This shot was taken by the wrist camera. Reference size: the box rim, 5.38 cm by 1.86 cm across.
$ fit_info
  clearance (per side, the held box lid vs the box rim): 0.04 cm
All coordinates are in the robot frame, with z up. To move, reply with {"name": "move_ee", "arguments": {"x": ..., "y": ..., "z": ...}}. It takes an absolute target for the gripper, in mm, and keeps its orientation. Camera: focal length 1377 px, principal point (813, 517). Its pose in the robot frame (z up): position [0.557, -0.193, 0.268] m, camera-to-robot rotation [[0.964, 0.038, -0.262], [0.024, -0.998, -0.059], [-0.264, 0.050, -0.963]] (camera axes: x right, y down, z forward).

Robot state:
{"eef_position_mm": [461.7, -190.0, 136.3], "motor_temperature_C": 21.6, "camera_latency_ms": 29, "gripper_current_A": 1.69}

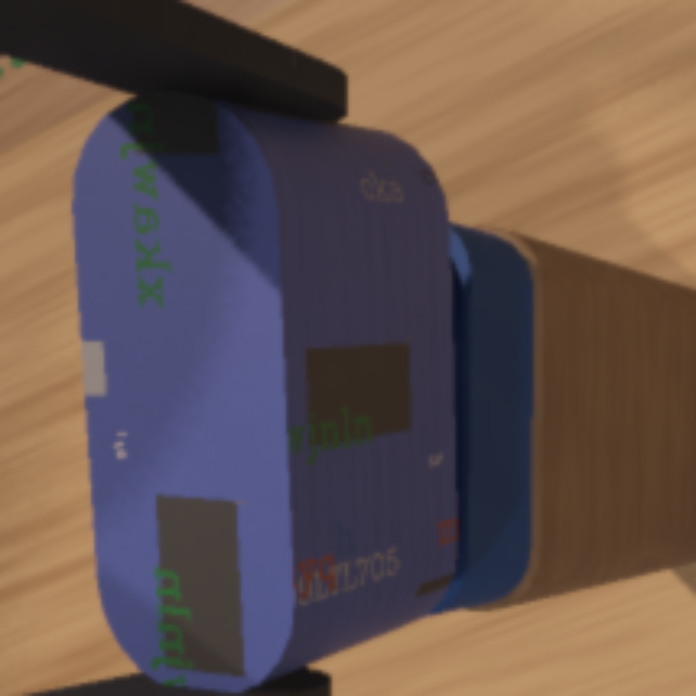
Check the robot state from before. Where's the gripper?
[461.7, -190.0, 136.3]
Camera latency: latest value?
29 ms
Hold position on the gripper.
{"name": "move_ee", "arguments": {"x": 461.7, "y": -190.0, "z": 136.3}}
